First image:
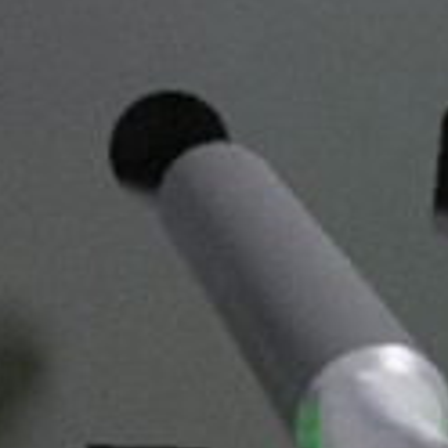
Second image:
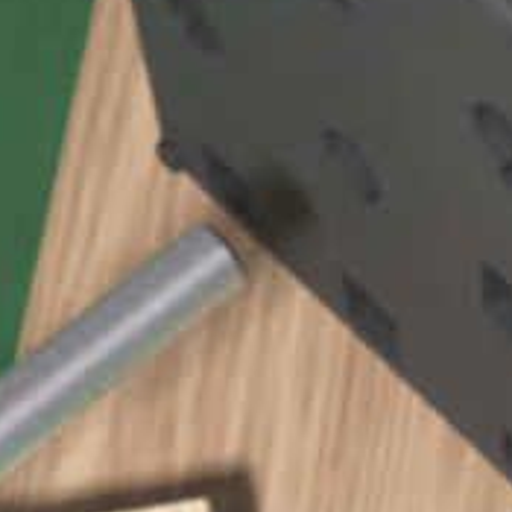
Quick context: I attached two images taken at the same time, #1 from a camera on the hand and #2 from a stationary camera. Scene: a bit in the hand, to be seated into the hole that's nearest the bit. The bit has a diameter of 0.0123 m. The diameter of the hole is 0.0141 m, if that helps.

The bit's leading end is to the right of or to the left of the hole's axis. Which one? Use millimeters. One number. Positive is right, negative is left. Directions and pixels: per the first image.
-0.8

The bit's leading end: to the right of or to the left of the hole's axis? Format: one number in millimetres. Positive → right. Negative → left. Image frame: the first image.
-0.8

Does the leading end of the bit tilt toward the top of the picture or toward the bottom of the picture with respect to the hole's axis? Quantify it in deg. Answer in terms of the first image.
up, 5.9°

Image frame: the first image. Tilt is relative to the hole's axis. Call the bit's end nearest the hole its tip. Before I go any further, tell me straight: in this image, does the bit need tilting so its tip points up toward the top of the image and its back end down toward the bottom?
No
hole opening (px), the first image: [170, 150]
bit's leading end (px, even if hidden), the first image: [215, 198]
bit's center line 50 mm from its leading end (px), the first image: [359, 400]
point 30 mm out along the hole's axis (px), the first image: [236, 205]
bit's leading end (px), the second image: [225, 249]
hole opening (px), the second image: [350, 166]
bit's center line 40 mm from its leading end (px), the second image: [24, 407]
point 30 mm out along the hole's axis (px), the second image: [202, 269]
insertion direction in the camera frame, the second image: [0.73, -0.58, 0.35]
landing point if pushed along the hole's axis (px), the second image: [347, 164]
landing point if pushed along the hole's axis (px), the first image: [163, 153]
